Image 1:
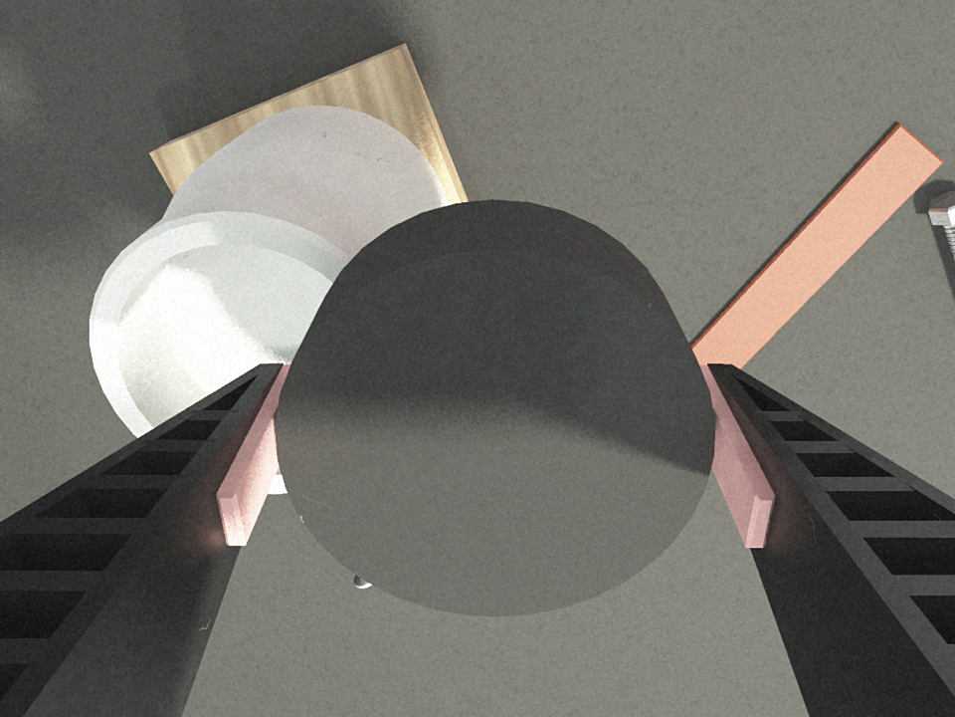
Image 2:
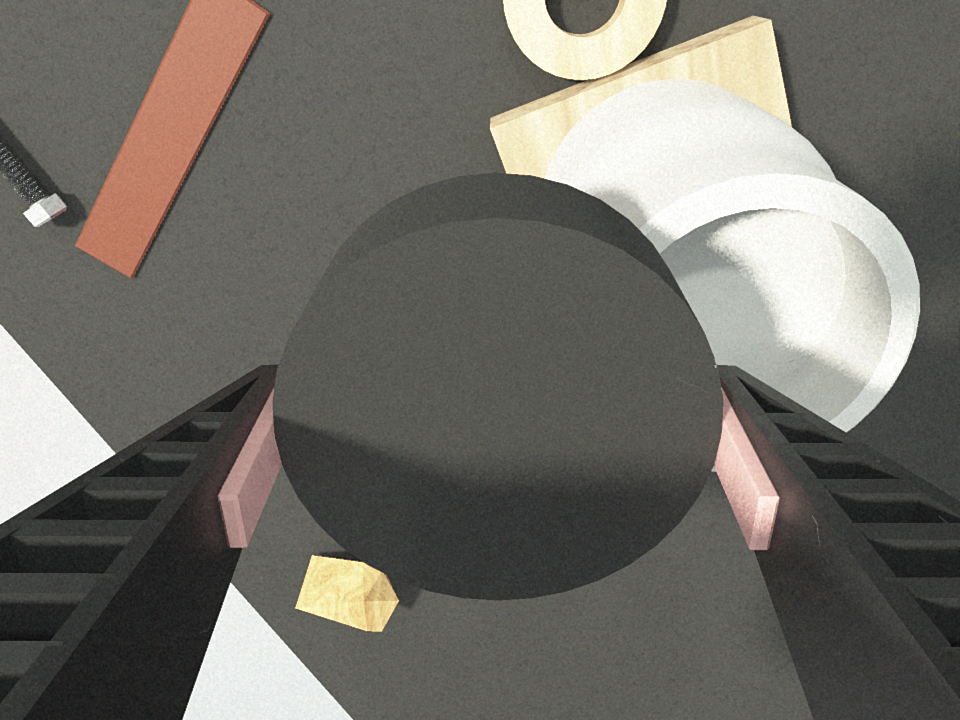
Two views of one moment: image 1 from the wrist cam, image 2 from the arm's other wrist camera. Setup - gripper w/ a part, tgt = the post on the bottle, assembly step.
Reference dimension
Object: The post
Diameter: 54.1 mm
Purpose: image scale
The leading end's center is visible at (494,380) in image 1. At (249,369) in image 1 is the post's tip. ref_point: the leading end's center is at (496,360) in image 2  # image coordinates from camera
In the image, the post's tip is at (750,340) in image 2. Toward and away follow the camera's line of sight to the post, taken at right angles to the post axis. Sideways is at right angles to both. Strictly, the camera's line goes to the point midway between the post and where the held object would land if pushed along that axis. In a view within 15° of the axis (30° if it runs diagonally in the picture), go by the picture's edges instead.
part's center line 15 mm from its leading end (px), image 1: (494,431)

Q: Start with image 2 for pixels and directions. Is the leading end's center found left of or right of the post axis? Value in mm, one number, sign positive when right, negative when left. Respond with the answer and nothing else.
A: -39.1

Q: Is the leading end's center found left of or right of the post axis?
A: left

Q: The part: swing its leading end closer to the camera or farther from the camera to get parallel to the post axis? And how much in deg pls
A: 0°
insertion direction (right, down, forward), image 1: [0.01, -0.46, 0.89]
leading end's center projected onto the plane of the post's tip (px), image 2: (496,345)
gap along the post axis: 5.2 mm
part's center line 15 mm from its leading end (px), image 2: (496,410)
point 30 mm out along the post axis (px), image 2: (819,444)
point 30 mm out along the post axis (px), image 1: (185,476)
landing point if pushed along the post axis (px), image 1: (494,364)
